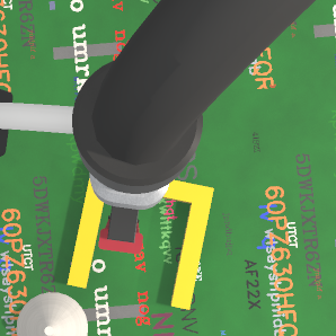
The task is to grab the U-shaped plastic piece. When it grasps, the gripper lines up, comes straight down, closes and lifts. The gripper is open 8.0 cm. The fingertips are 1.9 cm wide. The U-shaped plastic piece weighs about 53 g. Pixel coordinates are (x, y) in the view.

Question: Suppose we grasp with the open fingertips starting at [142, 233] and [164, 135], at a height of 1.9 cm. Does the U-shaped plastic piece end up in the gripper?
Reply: No.
